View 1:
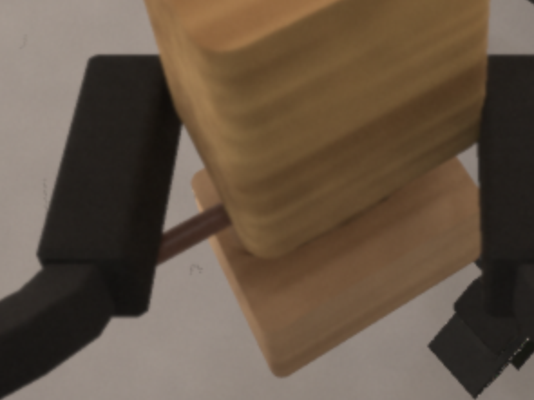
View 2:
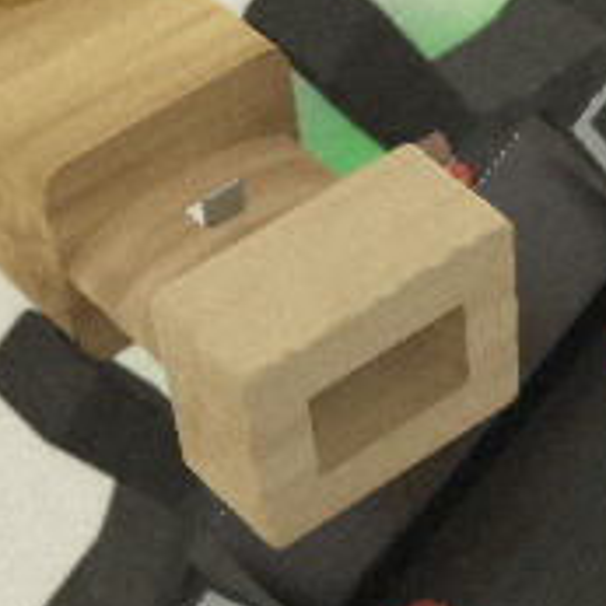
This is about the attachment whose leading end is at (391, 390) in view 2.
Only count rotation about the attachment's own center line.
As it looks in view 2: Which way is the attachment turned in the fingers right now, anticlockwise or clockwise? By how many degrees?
31.3 degrees clockwise
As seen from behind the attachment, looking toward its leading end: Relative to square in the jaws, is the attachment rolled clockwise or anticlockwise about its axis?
Anticlockwise
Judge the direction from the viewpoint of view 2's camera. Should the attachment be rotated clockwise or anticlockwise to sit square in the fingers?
Anticlockwise
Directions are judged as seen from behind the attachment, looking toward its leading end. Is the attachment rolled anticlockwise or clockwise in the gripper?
Anticlockwise
